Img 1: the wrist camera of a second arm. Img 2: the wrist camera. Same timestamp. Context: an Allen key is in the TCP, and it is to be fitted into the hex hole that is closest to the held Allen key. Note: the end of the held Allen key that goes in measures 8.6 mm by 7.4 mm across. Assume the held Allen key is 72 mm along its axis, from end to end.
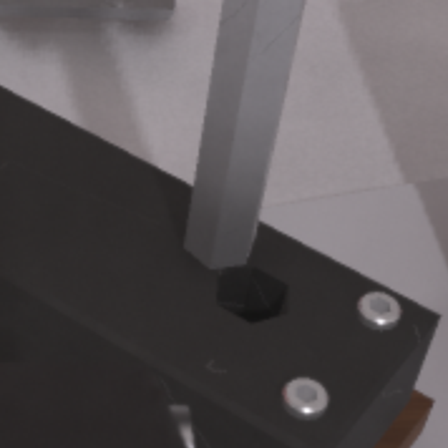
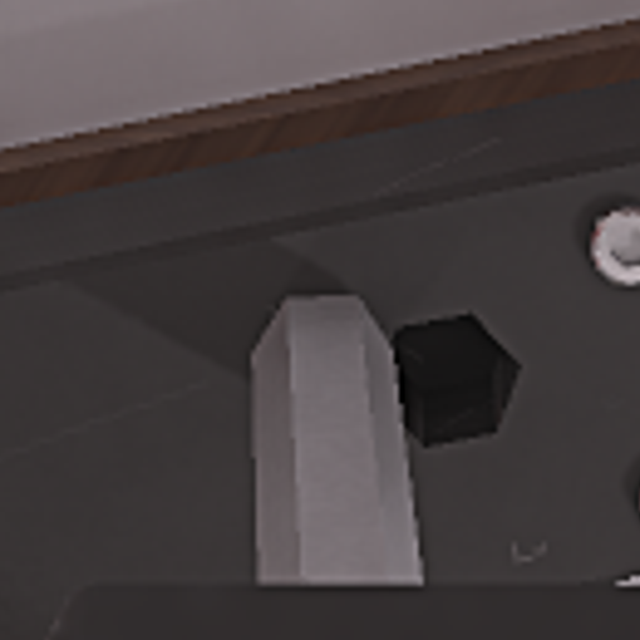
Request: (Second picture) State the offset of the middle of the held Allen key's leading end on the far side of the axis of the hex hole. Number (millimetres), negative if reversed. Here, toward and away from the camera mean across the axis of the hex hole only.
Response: -2.2
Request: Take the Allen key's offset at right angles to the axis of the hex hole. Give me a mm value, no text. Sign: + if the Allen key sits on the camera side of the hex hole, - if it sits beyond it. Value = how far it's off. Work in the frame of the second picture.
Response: 2.2
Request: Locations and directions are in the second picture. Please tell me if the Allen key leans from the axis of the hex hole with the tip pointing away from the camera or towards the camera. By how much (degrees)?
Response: towards, 6 degrees
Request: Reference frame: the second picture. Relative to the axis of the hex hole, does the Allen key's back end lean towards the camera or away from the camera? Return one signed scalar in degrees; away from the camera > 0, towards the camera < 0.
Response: 6
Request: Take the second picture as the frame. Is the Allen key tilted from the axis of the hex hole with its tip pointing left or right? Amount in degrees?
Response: left, 3 degrees
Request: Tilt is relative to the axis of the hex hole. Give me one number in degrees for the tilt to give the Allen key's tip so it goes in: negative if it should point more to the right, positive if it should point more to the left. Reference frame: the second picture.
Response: -3°
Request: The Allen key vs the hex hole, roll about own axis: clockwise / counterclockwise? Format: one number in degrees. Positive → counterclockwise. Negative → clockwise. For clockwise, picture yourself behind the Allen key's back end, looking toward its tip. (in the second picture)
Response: -12
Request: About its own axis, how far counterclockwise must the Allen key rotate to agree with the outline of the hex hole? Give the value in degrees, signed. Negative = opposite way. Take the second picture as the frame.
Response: 12
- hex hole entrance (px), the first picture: (252,294)
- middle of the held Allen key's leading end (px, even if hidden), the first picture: (218,245)
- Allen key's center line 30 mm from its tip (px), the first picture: (254,55)
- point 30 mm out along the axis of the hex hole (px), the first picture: (302,85)
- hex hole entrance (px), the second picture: (447,381)
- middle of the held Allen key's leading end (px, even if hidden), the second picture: (322,349)
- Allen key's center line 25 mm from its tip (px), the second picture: (337,547)
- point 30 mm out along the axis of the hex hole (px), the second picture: (456,578)
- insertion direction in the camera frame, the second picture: [0.00, -0.34, 0.94]
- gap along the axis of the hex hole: 0.6 mm
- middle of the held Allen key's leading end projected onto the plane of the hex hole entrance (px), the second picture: (322,345)
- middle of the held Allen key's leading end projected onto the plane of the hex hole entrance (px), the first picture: (218,248)
